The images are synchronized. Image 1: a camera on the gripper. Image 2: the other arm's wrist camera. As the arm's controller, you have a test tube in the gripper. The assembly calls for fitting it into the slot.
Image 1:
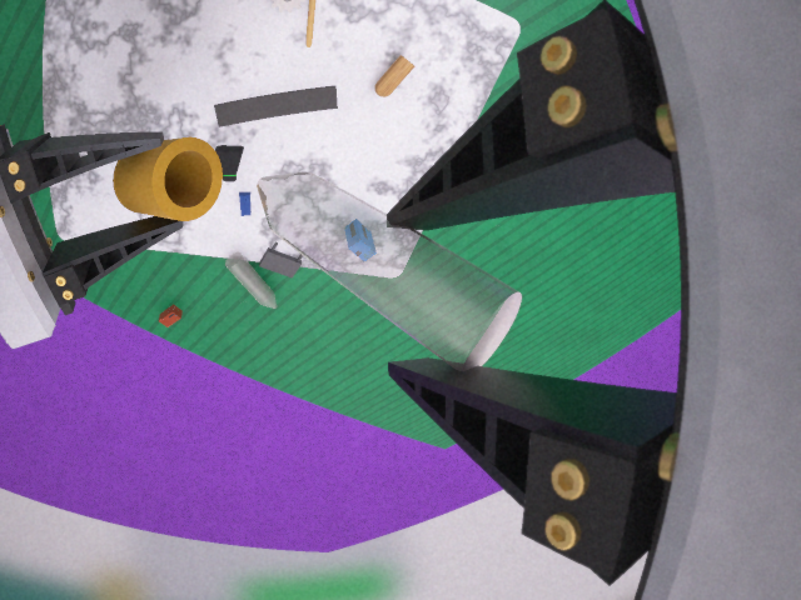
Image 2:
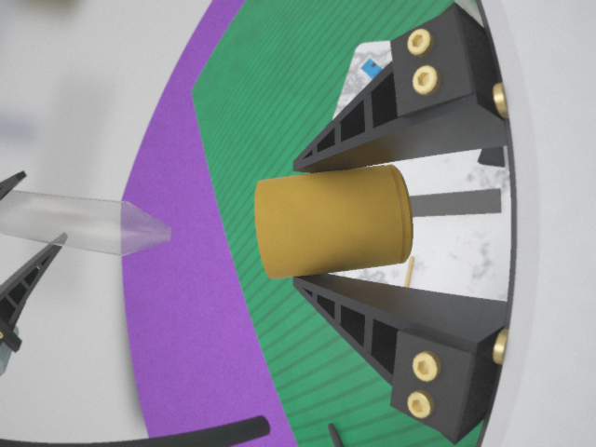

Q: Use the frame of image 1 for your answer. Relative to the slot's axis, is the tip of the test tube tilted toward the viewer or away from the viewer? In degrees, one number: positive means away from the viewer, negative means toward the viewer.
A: 6
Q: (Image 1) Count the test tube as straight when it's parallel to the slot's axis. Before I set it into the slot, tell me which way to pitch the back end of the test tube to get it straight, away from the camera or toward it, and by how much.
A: Away from the camera by 6°
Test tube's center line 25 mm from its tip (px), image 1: (304, 210)
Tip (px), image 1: (263, 184)
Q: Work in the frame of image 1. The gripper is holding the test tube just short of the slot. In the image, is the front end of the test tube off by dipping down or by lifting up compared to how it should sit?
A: up
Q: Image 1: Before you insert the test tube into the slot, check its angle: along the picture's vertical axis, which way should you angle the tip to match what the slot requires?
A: Down
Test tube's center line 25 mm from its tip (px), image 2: (117, 227)
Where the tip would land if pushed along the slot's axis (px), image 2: (269, 221)
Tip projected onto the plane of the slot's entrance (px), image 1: (200, 180)
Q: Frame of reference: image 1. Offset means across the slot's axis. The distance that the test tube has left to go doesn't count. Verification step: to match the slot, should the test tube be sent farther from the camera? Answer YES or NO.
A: NO
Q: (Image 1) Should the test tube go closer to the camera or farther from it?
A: Closer
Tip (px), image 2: (169, 234)
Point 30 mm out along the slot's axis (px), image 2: (192, 238)
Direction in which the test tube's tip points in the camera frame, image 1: [-0.73, -0.51, 0.45]
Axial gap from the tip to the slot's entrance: 43.2 mm
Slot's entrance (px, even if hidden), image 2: (267, 229)
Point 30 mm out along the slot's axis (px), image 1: (229, 181)
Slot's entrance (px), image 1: (189, 179)
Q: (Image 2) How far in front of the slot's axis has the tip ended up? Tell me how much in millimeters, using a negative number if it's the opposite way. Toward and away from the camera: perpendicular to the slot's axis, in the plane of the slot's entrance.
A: -5.1
